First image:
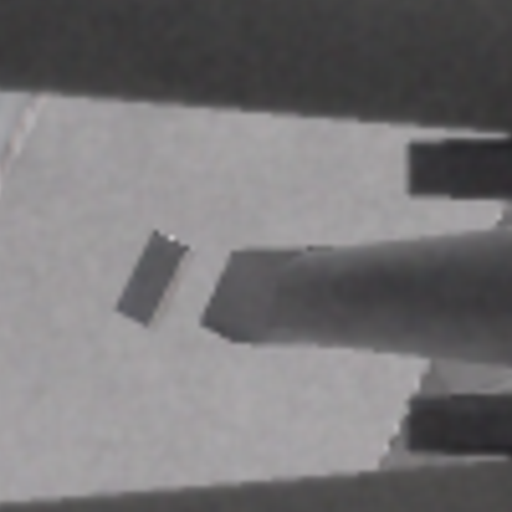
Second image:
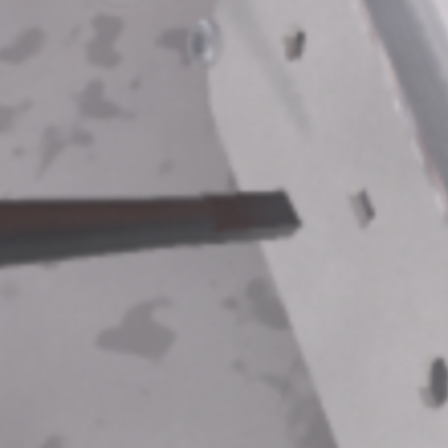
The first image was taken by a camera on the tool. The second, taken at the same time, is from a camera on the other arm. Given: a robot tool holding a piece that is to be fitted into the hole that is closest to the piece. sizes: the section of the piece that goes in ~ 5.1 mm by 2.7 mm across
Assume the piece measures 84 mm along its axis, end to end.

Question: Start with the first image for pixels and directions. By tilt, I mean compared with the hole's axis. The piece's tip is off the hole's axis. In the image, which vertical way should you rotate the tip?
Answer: Up

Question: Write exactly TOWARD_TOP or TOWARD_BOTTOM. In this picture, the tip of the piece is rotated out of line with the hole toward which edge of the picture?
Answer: TOWARD_BOTTOM

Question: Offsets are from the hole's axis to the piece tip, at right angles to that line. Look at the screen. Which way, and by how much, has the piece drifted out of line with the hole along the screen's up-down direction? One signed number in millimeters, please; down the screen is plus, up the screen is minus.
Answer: -0.8 mm

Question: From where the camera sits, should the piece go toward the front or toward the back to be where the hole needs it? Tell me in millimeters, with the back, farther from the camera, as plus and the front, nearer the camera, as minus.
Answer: -1.1 mm

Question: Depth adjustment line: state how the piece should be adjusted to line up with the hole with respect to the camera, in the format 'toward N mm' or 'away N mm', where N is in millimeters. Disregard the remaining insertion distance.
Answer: toward 1.1 mm
